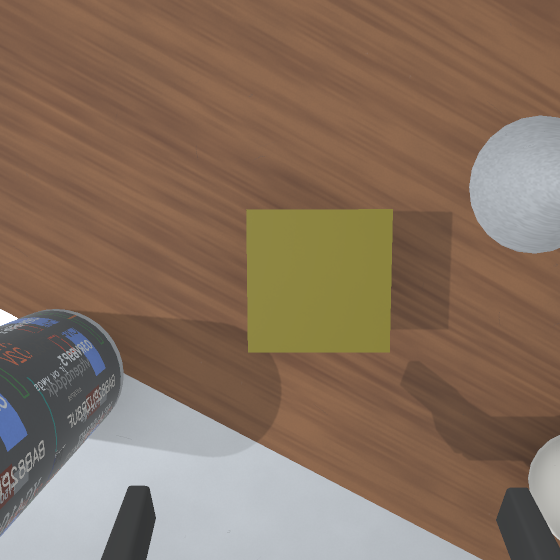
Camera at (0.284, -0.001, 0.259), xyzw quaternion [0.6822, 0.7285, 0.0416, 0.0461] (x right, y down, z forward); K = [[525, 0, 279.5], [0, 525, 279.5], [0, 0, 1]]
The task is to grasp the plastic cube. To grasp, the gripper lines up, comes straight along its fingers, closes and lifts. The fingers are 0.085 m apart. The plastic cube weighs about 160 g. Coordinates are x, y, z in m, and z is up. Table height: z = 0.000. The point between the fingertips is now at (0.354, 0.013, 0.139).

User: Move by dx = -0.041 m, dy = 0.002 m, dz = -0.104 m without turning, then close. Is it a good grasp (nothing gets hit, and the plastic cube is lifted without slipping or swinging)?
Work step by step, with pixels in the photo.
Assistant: Open fingertips: (222, 284) and (419, 284)
Their height above the table: 0.035 m
Way in: clear.
The fingers overlap it by 0.027 m from their tips.
Width at the pads: 0.055 m
Once gripped, the pads press on it head-on.
Weight: about 160 g
Center of mass: (315, 274)
The pads can hold that.
Answer: Yes
